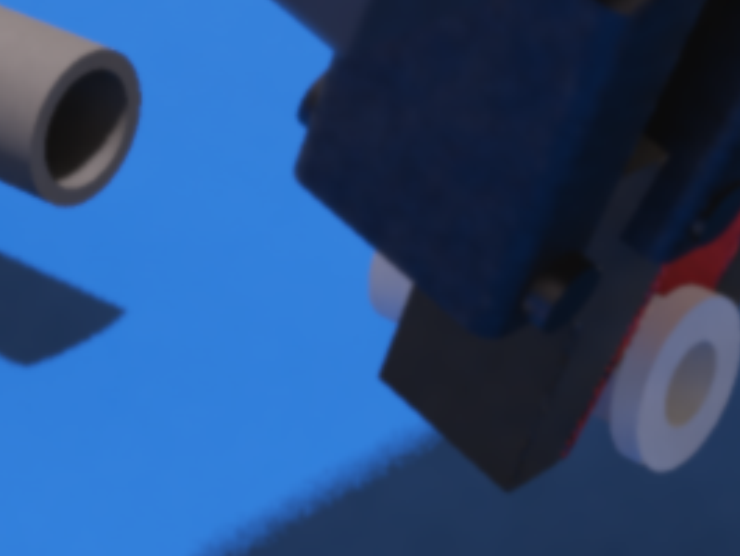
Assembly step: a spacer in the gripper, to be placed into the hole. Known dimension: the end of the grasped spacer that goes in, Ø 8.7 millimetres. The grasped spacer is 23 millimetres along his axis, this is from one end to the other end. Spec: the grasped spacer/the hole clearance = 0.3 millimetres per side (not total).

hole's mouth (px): [86, 128]
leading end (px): [408, 258]
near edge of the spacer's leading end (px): [377, 245]
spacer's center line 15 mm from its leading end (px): [590, 339]
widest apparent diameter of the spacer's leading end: 127 px
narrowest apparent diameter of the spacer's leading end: 66 px
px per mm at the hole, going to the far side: 7.9
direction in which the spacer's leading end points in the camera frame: [-0.72, -0.28, 0.64]
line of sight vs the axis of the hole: 54°

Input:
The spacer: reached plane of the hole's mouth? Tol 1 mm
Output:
no
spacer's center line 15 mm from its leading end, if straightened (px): [596, 336]
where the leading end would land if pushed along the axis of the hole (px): [86, 125]

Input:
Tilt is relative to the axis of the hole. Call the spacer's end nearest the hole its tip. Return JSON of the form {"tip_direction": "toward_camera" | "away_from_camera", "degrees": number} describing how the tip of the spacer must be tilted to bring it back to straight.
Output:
{"tip_direction": "toward_camera", "degrees": 2}

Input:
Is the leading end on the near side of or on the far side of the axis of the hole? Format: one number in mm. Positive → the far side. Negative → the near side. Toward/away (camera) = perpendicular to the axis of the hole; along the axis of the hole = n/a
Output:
-0.2

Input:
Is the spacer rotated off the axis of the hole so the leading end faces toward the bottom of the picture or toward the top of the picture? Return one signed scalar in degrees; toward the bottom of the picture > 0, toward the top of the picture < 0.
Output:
-1

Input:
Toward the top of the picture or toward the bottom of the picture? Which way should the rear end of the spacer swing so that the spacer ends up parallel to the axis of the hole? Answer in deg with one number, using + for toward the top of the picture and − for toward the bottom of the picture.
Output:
1
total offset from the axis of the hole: 0.3 mm
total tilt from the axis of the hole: 2°
